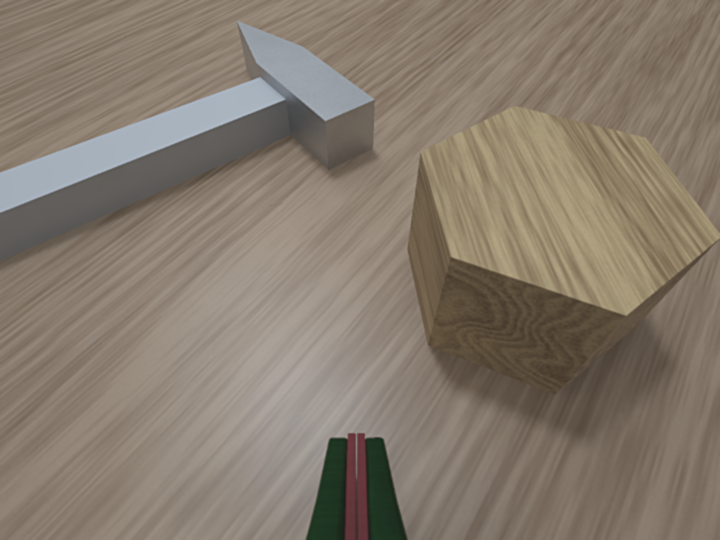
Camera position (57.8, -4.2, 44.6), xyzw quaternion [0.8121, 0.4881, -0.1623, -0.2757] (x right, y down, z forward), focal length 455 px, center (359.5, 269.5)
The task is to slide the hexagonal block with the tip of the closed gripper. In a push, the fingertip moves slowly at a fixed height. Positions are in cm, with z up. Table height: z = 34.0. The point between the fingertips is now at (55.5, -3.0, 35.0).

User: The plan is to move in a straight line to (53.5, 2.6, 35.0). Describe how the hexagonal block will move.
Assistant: It slides along with almost no turn.

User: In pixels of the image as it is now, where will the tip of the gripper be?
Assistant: (510, 283)
